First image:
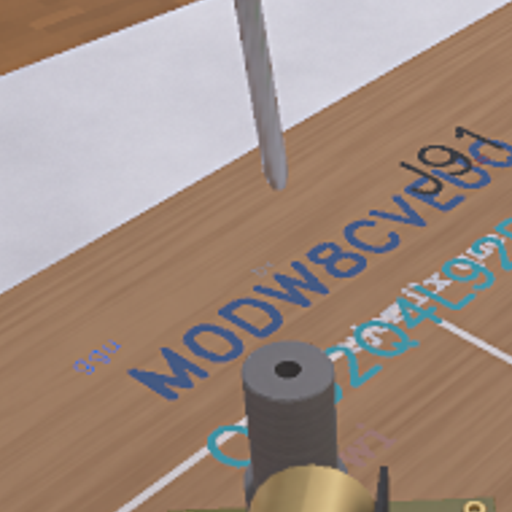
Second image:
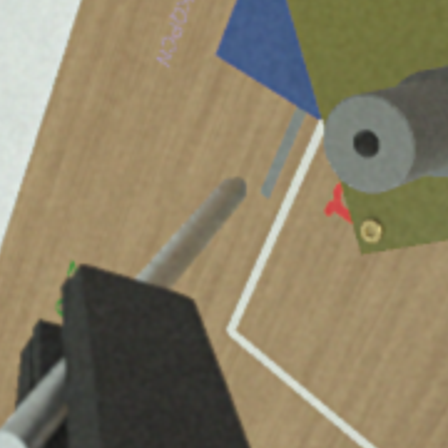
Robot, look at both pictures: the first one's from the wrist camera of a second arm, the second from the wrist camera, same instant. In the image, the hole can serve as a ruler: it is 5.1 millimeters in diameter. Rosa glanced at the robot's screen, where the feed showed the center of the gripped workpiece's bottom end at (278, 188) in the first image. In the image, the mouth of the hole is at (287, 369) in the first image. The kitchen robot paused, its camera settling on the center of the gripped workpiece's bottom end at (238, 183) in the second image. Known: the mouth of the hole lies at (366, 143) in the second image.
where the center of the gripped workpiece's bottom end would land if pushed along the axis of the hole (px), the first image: (291, 368)
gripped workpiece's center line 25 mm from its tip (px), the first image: (251, 25)
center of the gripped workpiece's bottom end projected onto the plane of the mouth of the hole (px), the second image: (363, 146)
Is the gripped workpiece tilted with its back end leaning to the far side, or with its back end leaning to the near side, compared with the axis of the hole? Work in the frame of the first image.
far side
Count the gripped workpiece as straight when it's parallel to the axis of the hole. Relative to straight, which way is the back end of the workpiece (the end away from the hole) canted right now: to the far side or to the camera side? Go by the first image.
Far side
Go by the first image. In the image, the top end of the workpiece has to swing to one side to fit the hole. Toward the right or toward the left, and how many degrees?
Toward the right, 5°
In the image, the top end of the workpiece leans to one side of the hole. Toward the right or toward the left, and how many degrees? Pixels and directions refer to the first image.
Toward the left, 5°
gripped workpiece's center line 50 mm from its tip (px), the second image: (54, 399)
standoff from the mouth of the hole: 38.5 mm
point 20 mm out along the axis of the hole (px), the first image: (281, 282)
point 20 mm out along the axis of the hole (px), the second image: (307, 161)
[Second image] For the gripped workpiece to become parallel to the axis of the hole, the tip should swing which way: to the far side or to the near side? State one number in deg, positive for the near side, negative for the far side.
6
